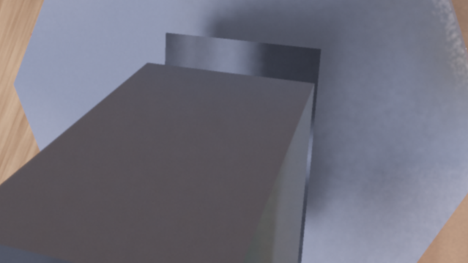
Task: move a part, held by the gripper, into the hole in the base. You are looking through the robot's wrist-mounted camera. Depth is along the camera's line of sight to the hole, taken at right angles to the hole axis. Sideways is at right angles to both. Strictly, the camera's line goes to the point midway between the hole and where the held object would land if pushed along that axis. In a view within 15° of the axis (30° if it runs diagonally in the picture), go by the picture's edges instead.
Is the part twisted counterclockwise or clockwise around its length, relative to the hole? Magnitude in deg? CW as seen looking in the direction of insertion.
0°
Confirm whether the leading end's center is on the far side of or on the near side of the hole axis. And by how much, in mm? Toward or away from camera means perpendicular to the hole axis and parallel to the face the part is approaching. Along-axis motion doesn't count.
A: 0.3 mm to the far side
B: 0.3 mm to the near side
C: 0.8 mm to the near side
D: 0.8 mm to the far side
C
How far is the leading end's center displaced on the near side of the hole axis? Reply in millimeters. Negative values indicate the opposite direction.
0.8
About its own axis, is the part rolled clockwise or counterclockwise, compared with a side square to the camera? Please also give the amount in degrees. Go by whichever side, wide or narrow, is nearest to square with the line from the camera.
22° counterclockwise
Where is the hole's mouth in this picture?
(233, 151)
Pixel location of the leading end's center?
(220, 193)
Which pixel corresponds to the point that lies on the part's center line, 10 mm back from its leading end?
(203, 224)
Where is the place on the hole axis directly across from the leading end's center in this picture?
(210, 192)
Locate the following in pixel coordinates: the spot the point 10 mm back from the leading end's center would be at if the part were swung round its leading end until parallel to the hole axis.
(203, 224)
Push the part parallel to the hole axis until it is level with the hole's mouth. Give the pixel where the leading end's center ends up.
(242, 152)
